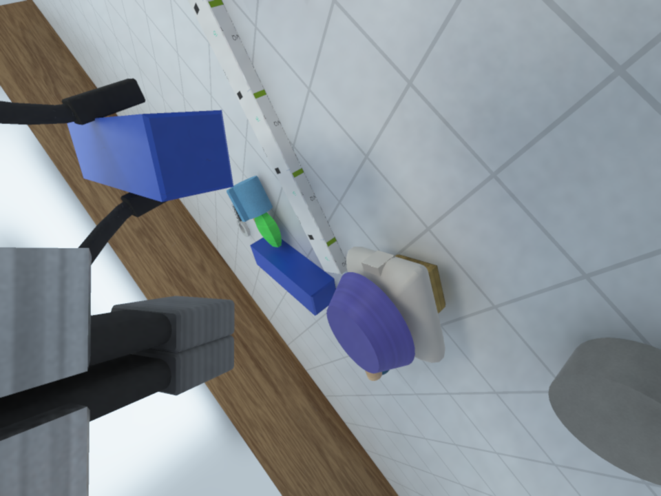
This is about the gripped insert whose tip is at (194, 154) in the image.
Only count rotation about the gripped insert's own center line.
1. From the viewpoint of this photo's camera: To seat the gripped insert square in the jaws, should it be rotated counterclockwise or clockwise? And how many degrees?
Counterclockwise, 16°

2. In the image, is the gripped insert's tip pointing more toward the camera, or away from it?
Toward

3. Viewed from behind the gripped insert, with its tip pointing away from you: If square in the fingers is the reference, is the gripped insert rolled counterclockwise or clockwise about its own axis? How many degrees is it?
Counterclockwise, 16°

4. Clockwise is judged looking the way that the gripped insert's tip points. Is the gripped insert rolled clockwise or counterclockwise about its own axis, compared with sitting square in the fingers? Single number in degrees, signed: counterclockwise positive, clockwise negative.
16

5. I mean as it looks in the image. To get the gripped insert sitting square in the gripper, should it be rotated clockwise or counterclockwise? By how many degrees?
Counterclockwise, 16°
